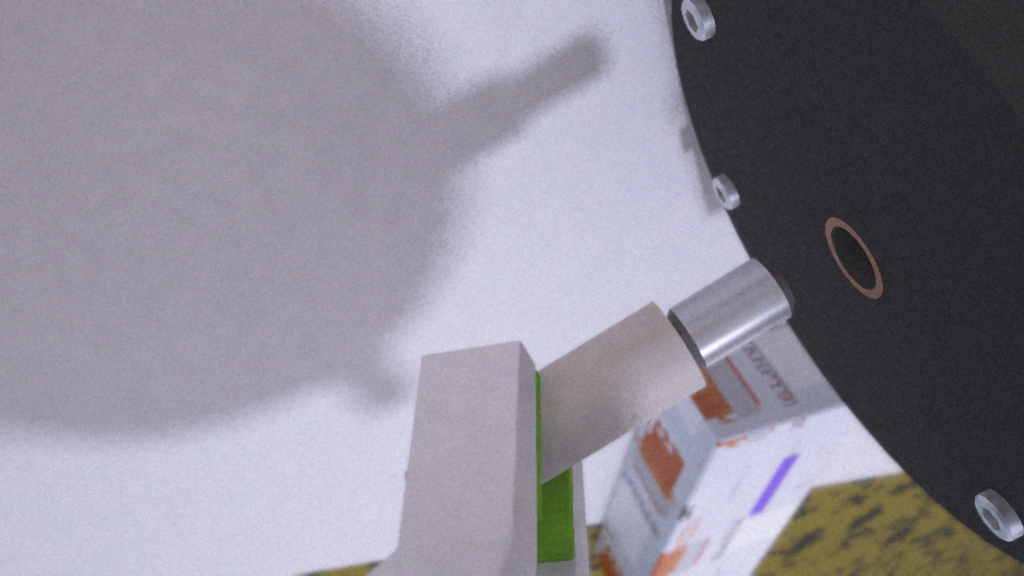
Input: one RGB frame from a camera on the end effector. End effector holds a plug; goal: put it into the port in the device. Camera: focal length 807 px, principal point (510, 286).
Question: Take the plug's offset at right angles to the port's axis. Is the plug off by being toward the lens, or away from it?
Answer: Toward the lens, 3 mm.
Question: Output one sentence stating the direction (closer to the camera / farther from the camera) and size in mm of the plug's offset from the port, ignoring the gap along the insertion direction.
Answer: The plug is 3 mm closer to the camera.
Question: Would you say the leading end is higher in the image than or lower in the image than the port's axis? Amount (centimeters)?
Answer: higher, 0.2 cm
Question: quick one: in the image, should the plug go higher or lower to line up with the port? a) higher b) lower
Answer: b
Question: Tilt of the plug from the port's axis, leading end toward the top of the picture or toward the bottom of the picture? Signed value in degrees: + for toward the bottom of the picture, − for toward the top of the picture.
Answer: -3
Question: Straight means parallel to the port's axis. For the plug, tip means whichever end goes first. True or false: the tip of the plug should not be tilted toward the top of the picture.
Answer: True
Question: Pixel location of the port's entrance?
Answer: (853, 258)
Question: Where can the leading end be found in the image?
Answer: (779, 282)
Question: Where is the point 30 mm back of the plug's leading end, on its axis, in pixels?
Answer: (564, 412)
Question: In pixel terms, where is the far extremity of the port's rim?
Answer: (841, 263)
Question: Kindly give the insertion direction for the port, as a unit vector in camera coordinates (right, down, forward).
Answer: [0.88, -0.47, -0.02]
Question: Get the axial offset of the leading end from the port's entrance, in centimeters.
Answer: 1.0 cm
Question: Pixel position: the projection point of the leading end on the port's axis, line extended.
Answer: (780, 296)
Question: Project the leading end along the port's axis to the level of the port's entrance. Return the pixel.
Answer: (853, 243)
